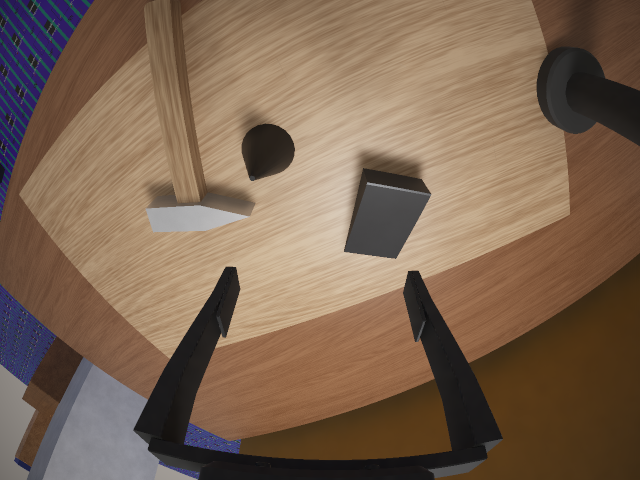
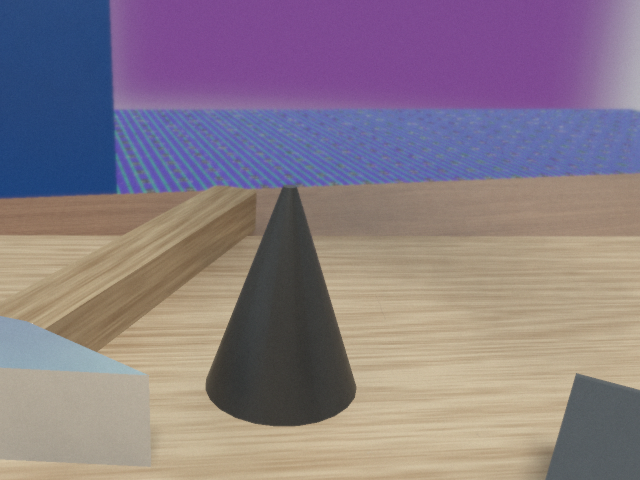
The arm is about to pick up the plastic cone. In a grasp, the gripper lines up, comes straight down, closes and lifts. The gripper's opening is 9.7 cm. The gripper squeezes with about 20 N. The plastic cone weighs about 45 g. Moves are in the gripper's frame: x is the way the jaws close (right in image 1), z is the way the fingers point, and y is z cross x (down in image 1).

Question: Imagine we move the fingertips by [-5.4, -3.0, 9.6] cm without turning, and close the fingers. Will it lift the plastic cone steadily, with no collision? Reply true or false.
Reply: true
